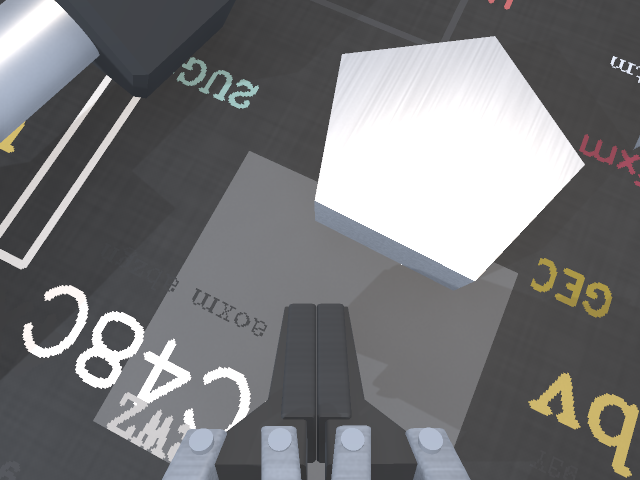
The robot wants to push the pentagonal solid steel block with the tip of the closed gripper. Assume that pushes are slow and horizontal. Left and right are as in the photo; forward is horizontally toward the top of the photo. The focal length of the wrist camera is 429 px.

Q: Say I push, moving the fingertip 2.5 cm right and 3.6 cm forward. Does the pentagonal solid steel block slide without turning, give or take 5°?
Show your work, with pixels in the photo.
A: The push goes from (316, 328) to (399, 206).
In the photo, it goes mostly up.
The center of mass is at (433, 156). Projected to the push's height, it's at (436, 150).
The push's line passes through the center of mass.
Pushing up, through the center of mass, slides it with almost no turn.
Answer: Yes.

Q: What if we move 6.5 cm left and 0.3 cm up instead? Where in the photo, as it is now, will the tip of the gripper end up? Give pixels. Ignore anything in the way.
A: (77, 327)
